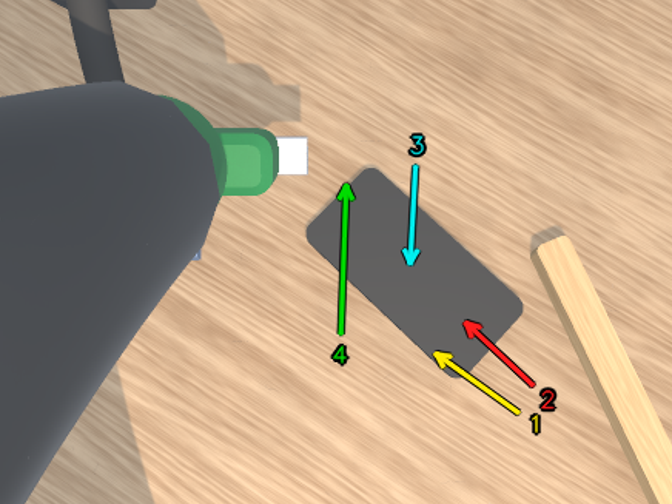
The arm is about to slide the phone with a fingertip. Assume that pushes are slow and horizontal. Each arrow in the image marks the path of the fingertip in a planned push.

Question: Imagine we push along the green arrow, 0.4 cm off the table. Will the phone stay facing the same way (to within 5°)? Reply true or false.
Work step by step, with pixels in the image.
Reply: The push goes from (340, 333) to (346, 186).
In the image, it goes mostly up.
The center of mass is at (412, 270).
The push's line passes left of the center of mass.
Pushing up, left of the center of mass, turns it clockwise.
Answer: false
